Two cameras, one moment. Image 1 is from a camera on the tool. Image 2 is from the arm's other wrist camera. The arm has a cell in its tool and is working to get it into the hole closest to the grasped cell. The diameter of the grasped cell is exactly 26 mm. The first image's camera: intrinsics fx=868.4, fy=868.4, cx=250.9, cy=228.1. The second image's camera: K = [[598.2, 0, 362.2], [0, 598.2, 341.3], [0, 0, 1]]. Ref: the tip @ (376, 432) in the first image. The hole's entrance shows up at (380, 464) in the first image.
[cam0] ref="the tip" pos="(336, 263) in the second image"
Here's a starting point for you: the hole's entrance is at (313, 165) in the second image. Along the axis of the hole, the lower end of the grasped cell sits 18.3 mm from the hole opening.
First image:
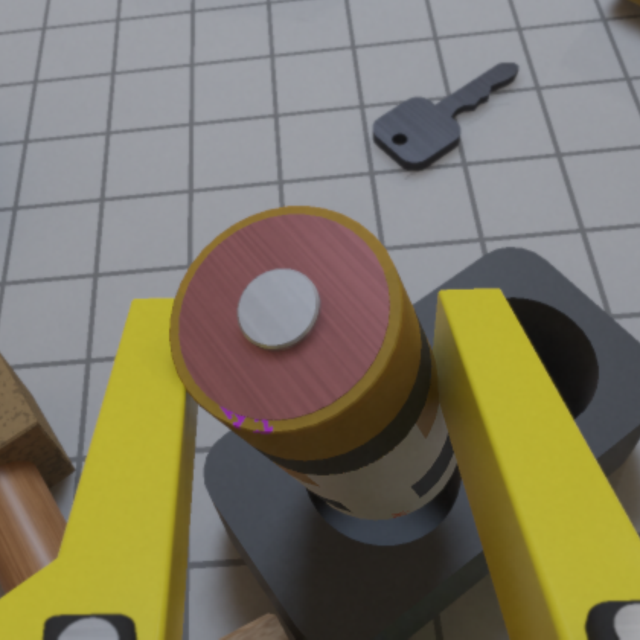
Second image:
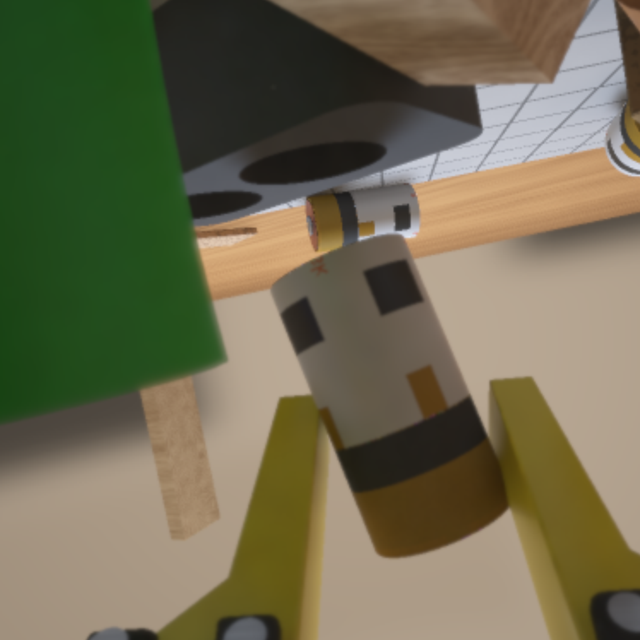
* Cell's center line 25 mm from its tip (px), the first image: (337, 383)
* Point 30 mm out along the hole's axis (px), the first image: (381, 389)
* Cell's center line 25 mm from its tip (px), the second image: (389, 392)
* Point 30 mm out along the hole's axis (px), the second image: (343, 327)
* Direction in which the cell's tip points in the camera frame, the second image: [-0.38, -0.92, 0.05]
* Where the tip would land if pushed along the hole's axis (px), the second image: (317, 162)
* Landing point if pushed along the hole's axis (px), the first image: (376, 474)

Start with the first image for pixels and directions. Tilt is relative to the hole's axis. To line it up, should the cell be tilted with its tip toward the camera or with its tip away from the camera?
Tilt it 8° with its tip toward the camera.

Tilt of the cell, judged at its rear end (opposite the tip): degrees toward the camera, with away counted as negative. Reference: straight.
8°

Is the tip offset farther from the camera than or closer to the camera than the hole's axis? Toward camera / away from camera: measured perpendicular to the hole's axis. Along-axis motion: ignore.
Closer

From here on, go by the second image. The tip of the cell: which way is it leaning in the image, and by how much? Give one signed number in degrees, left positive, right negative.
12°
